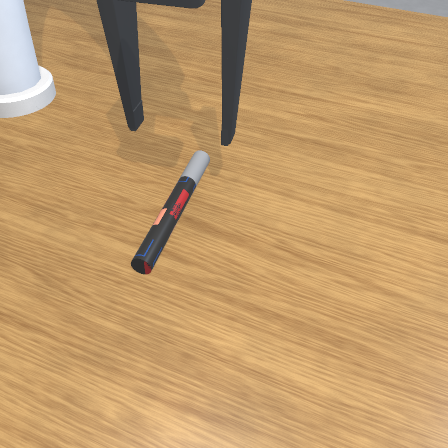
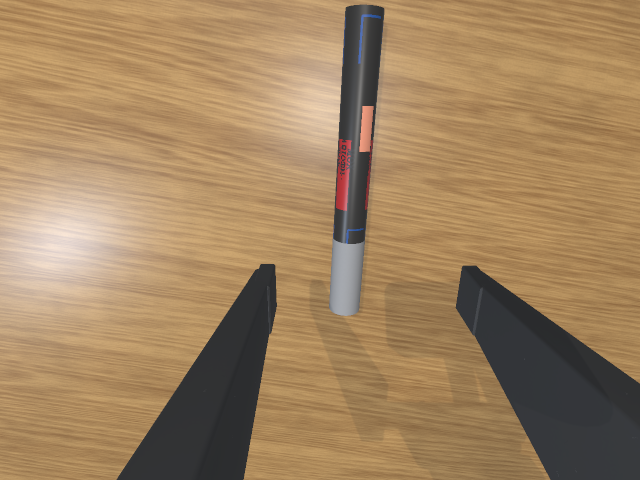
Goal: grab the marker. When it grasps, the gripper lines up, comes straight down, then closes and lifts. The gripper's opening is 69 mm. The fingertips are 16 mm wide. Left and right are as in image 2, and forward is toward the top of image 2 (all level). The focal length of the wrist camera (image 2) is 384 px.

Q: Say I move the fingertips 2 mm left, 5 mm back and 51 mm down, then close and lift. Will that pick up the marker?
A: Yes

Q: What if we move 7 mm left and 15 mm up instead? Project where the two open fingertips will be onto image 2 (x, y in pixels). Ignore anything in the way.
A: (250, 306) and (451, 307)

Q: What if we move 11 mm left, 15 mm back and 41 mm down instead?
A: (264, 273) and (404, 274)

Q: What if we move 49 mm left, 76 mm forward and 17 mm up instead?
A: (72, 60) and (331, 63)

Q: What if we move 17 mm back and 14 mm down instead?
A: (281, 307) and (442, 308)
